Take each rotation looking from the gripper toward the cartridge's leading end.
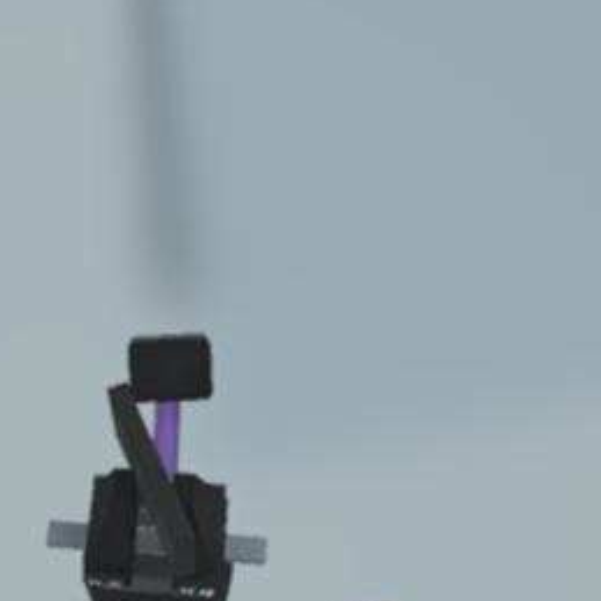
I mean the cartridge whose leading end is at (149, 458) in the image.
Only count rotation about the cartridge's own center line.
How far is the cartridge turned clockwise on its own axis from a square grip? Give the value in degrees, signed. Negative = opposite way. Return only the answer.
27.2
